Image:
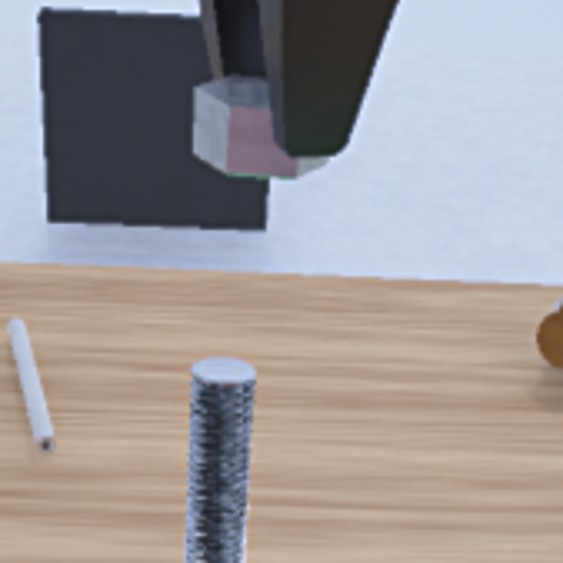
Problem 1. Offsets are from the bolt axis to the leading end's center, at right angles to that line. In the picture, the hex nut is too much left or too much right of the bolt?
Too much right
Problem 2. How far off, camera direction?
1.4 mm too far from the camera.
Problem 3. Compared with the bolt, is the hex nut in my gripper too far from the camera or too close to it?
It's too far from the camera.
